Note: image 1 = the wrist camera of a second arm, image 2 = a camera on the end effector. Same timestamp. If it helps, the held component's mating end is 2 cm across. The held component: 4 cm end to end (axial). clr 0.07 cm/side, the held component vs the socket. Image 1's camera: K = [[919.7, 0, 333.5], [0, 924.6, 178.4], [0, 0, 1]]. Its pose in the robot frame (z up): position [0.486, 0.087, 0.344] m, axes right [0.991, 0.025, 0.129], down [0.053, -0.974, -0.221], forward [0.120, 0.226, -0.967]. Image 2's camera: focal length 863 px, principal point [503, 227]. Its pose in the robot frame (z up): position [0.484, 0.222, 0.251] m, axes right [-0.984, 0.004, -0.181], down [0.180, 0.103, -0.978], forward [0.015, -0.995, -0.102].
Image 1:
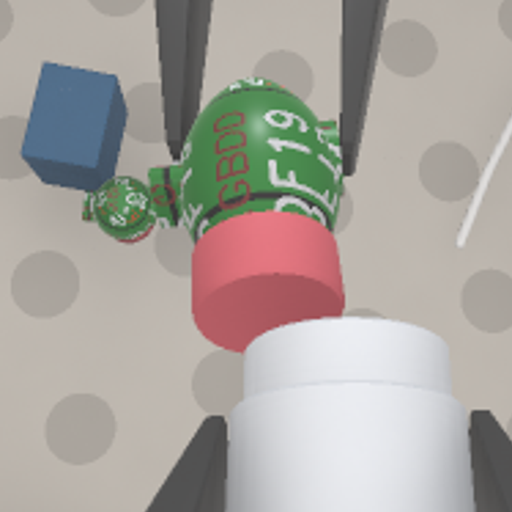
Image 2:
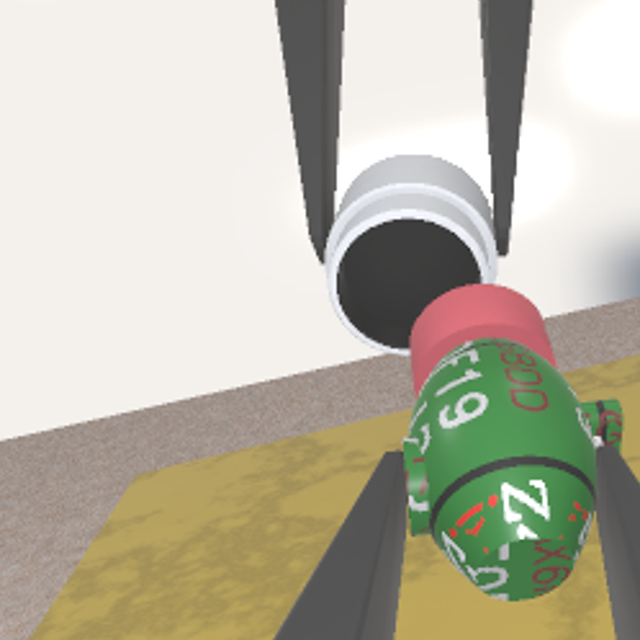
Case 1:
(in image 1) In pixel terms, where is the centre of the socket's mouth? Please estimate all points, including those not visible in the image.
[346, 352]
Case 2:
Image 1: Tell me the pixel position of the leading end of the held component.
[269, 316]
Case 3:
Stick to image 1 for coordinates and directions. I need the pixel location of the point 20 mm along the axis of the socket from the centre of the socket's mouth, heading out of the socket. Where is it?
[343, 205]
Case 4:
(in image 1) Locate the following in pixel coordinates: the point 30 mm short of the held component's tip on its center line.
[256, 147]
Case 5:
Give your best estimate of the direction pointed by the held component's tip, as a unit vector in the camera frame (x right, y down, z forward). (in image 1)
[0.11, 0.75, -0.65]
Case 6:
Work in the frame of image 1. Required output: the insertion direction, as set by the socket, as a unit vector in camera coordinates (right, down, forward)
[0.01, 0.87, -0.49]
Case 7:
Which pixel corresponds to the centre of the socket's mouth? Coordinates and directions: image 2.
[409, 286]
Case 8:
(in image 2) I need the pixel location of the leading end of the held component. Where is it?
[476, 335]
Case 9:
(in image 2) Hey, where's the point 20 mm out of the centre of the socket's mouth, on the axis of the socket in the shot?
[402, 353]
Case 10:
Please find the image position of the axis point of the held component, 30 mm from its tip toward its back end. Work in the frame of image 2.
[510, 499]
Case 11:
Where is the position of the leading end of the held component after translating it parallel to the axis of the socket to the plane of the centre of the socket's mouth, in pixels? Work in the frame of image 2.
[475, 313]
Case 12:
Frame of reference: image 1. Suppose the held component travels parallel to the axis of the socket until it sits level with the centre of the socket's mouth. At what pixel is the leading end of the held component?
[268, 367]
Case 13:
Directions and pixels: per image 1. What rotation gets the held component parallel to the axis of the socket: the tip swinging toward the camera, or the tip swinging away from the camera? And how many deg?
Away, 11.9°
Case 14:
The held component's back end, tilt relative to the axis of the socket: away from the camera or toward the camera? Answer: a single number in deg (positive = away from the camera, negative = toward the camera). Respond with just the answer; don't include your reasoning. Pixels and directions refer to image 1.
11.9
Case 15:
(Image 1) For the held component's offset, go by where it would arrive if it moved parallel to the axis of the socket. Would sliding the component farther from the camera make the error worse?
Yes
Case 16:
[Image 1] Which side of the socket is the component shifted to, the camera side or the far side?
The far side, 5.7 mm.
